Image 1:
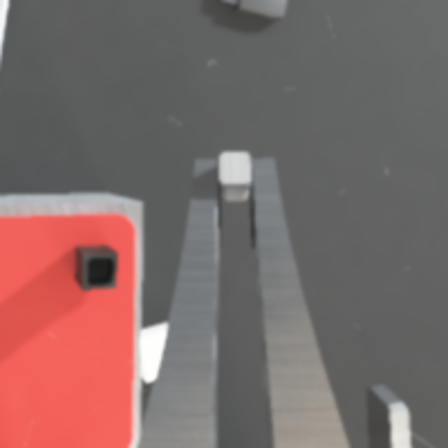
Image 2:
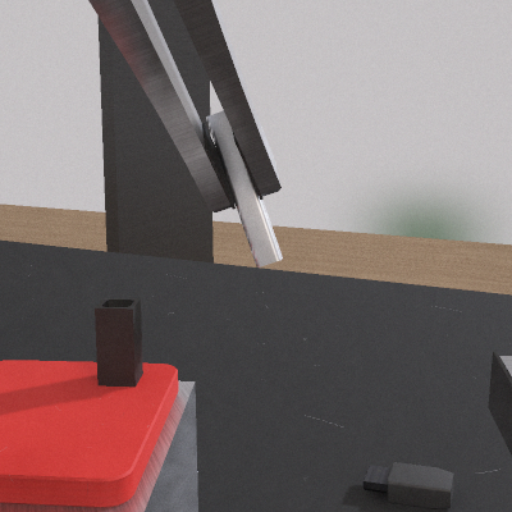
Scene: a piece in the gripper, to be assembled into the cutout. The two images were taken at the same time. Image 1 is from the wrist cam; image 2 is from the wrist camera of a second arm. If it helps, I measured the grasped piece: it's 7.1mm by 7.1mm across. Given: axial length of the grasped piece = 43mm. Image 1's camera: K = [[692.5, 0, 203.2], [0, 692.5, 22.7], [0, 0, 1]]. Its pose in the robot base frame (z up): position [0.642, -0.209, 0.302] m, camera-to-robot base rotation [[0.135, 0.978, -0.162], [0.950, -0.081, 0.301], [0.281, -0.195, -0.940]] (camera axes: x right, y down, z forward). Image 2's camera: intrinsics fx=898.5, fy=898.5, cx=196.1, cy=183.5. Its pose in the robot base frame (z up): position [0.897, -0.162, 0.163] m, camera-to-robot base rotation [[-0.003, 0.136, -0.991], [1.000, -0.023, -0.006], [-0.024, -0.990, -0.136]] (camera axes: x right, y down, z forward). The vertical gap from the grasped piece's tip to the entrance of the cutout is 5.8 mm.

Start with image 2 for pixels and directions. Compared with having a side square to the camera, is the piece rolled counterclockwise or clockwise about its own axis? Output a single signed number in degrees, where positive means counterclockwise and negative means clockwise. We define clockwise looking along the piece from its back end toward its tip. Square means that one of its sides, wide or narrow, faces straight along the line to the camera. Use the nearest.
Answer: -7
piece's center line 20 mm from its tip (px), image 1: (235, 179)
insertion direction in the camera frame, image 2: [0.02, 0.99, 0.14]
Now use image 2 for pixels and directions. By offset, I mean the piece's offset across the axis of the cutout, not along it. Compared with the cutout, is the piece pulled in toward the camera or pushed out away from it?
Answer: Pushed out
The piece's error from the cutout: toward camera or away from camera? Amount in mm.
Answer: Away from camera, 16.4 mm.
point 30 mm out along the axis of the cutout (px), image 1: (118, 289)
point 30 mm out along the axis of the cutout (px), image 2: (113, 186)
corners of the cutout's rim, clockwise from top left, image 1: (87, 258), (113, 256), (113, 284), (86, 286)
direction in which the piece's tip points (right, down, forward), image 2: [0.32, 0.95, -0.05]
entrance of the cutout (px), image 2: (118, 303)
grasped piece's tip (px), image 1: (235, 187)
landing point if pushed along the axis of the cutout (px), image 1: (228, 187)
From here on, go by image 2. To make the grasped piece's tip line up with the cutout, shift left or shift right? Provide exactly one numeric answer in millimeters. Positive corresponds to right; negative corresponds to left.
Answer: -40.2
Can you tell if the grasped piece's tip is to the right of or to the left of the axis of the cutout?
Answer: right
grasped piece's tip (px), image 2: (270, 262)
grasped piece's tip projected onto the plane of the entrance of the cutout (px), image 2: (270, 283)
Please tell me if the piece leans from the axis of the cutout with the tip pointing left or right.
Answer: right
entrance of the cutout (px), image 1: (100, 271)
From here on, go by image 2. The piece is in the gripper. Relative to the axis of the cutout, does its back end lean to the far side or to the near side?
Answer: far side
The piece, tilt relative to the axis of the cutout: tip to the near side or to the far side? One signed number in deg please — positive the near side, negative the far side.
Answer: 11
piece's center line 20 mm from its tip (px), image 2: (246, 193)
